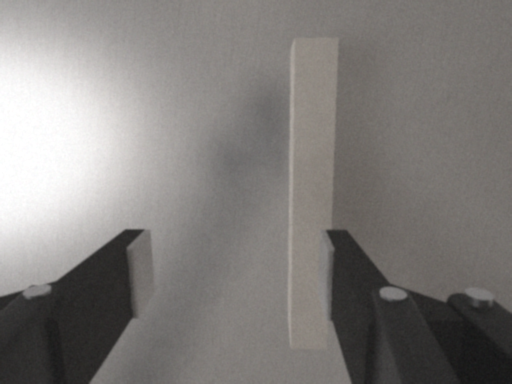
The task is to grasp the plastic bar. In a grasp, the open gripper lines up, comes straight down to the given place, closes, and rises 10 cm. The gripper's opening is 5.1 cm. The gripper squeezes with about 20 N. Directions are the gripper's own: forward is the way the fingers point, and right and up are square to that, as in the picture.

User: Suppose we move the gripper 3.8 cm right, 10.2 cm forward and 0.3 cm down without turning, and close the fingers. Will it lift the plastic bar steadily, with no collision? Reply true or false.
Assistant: true

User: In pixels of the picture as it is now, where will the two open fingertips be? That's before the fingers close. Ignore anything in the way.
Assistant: (272, 195) and (361, 195)
